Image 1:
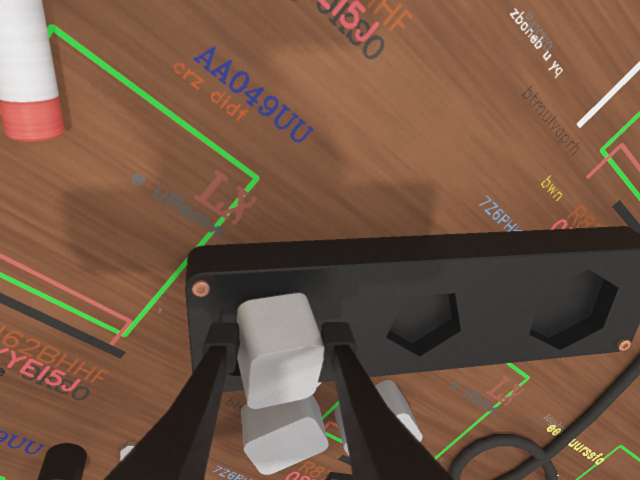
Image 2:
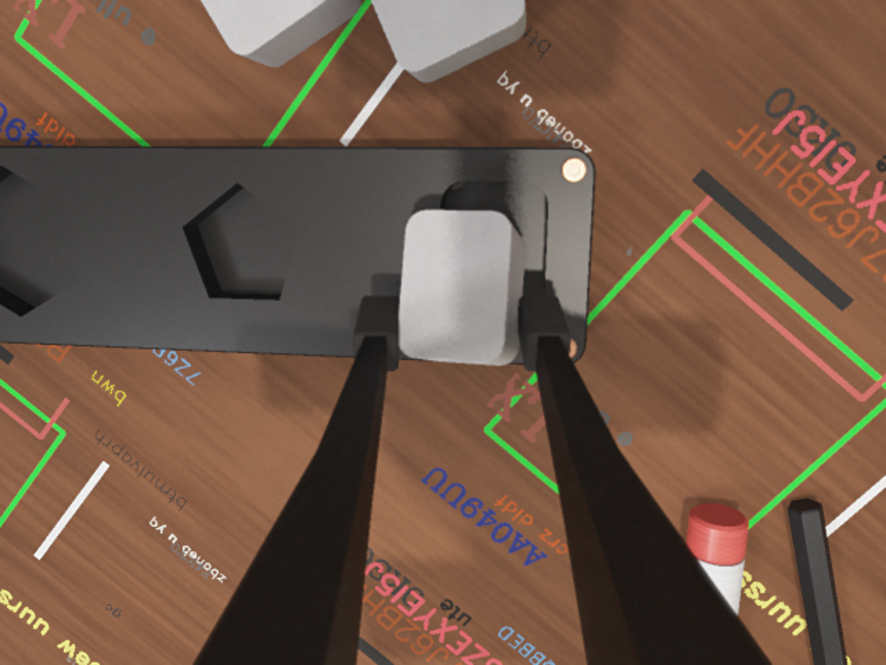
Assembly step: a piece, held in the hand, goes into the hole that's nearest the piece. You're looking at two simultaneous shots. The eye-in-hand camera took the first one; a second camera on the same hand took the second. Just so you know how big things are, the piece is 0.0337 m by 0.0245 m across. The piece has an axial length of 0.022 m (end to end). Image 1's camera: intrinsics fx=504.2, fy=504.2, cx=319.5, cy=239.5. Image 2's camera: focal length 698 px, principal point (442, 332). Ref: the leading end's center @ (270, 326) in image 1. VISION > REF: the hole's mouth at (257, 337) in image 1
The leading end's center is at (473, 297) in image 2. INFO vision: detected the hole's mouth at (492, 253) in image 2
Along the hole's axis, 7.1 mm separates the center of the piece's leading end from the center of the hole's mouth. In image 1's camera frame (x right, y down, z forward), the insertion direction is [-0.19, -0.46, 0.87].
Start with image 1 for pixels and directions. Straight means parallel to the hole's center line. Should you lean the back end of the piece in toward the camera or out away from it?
toward
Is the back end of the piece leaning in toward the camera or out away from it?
away
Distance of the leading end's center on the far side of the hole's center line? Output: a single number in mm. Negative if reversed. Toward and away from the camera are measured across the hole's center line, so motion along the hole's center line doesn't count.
-9.7
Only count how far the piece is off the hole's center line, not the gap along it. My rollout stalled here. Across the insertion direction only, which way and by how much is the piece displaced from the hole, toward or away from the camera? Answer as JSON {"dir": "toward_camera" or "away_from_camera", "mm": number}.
{"dir": "toward_camera", "mm": 9.7}
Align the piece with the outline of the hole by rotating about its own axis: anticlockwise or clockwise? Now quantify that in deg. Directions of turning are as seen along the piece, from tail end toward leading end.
anticlockwise, 1°
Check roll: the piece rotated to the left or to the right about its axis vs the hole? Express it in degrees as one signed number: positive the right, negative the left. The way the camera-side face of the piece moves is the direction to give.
1
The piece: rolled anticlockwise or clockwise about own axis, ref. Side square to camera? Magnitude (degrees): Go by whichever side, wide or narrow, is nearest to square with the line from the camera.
clockwise, 13°
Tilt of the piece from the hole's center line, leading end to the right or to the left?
left
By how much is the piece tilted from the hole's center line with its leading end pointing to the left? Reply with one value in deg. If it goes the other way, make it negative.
5
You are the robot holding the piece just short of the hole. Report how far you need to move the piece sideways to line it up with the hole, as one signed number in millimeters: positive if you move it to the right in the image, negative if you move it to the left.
-5.3 mm
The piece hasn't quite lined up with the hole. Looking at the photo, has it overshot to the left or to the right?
It has overshot to the right.
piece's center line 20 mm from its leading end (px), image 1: (284, 374)
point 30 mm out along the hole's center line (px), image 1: (265, 394)
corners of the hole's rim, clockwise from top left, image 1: (218, 299), (294, 294), (292, 370), (222, 377)
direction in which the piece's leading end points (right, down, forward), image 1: [-0.30, -0.69, 0.66]
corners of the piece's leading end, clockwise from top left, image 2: (432, 230), (526, 232), (517, 367), (422, 360)
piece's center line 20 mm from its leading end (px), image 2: (455, 285)
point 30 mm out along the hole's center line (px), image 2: (484, 269)
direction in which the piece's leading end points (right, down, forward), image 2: [0.25, 0.08, 0.97]
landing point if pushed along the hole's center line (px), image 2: (476, 292)
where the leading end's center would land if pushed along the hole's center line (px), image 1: (268, 314)
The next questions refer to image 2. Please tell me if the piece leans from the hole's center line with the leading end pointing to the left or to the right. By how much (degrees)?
right, 7°
